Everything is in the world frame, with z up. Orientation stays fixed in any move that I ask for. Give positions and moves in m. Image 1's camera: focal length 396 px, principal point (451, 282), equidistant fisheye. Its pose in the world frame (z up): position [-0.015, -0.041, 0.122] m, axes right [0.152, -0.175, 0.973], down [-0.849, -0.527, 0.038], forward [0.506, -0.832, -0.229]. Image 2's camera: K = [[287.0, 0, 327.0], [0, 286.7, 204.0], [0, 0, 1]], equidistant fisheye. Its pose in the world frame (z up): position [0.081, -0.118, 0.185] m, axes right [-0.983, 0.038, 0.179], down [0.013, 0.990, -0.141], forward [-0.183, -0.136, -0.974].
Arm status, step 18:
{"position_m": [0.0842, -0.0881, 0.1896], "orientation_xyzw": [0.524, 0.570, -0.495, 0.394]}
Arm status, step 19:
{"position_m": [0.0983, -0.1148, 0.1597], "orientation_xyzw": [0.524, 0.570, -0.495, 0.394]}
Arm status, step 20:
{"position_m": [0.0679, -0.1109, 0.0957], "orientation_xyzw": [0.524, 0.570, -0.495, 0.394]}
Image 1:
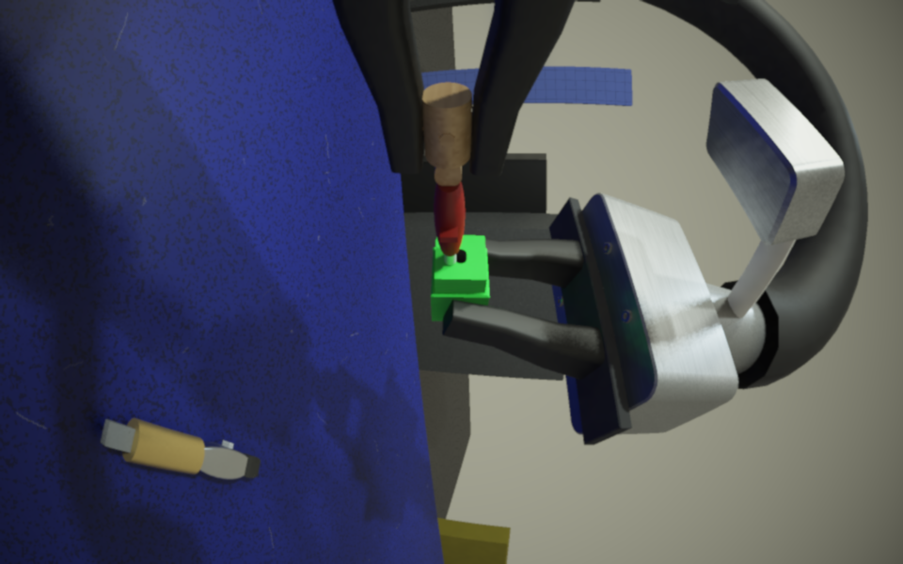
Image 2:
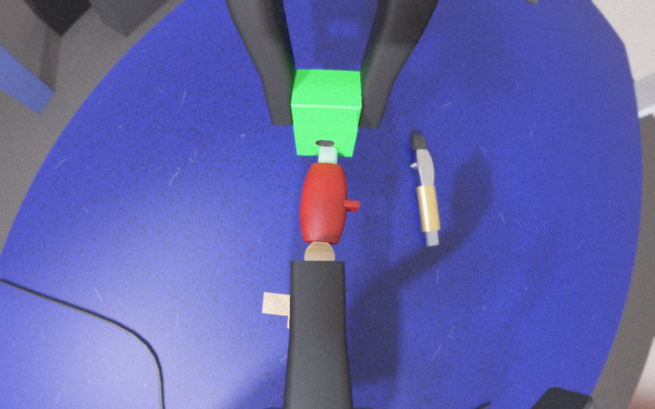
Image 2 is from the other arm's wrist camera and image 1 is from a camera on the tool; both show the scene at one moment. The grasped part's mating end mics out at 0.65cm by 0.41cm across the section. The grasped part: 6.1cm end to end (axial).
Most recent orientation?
[0.524, 0.570, -0.495, 0.394]

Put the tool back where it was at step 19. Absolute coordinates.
[0.0983, -0.1148, 0.1597]

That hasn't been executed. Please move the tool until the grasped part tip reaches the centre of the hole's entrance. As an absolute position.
[0.0697, -0.1120, 0.0989]
